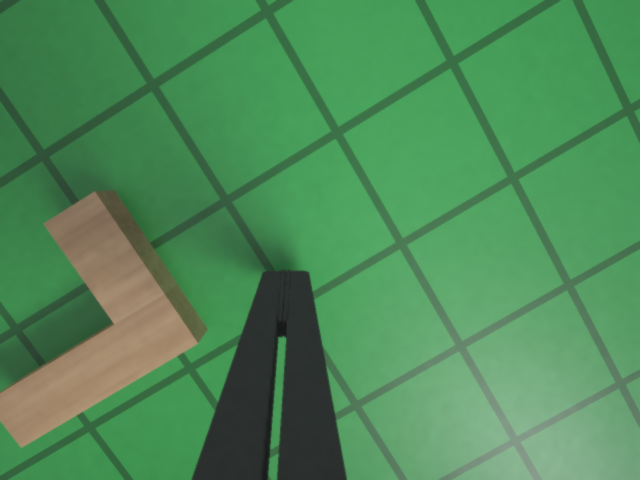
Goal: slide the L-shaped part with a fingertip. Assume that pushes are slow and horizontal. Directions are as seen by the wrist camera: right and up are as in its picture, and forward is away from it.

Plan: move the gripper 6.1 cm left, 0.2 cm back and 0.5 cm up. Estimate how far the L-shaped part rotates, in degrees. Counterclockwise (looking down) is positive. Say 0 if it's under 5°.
20
